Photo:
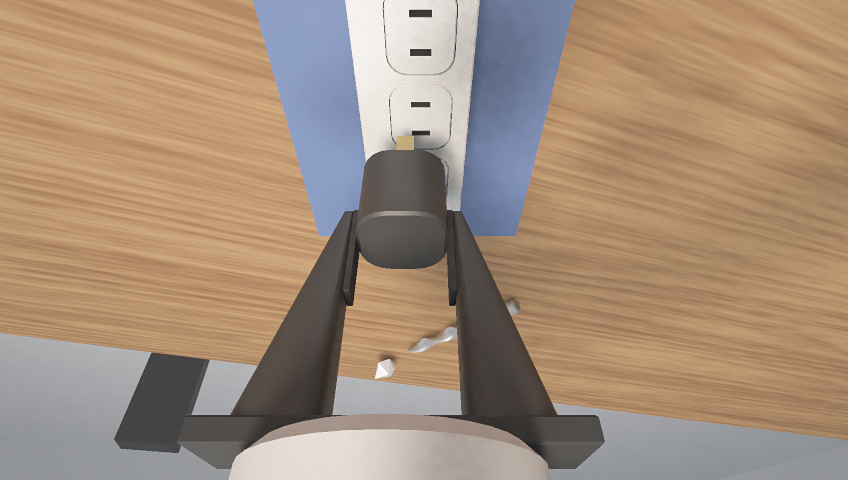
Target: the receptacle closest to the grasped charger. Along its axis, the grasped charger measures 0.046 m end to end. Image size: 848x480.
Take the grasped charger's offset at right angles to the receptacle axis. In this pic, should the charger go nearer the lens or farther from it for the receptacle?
Nearer
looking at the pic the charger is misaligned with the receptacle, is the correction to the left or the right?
to the right
